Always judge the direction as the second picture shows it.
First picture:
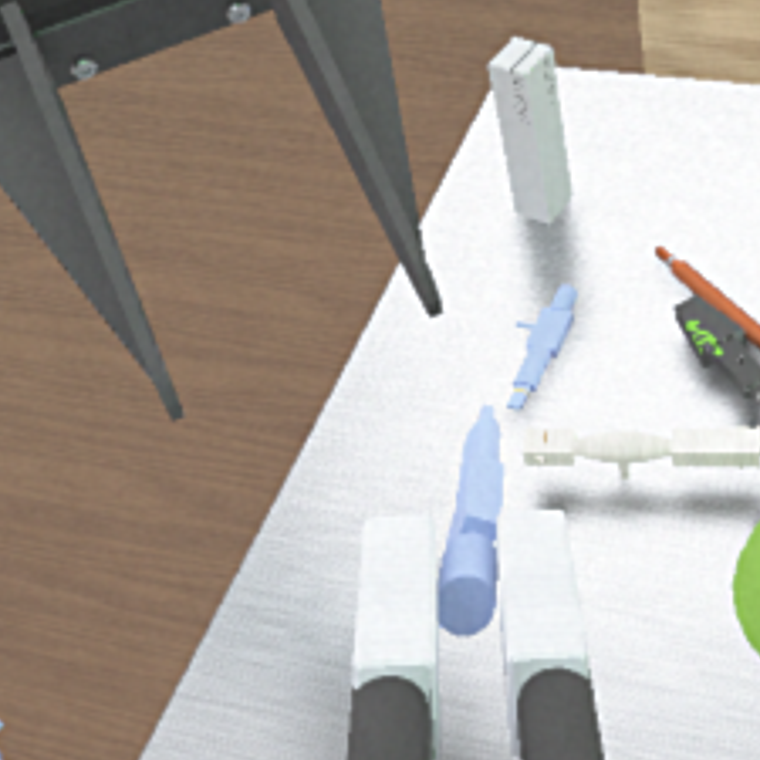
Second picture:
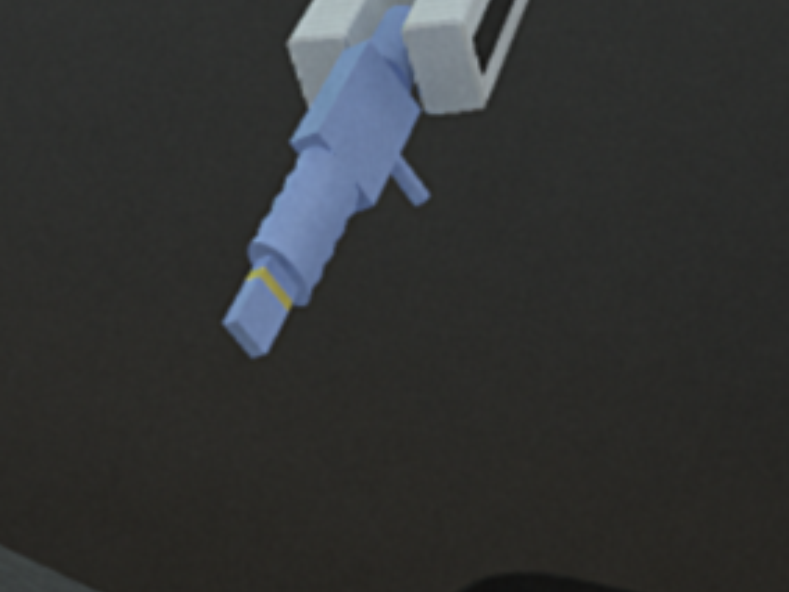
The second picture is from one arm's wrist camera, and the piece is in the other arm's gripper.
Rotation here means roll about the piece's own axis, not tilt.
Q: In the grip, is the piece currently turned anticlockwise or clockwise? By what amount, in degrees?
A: anticlockwise, 18.7°
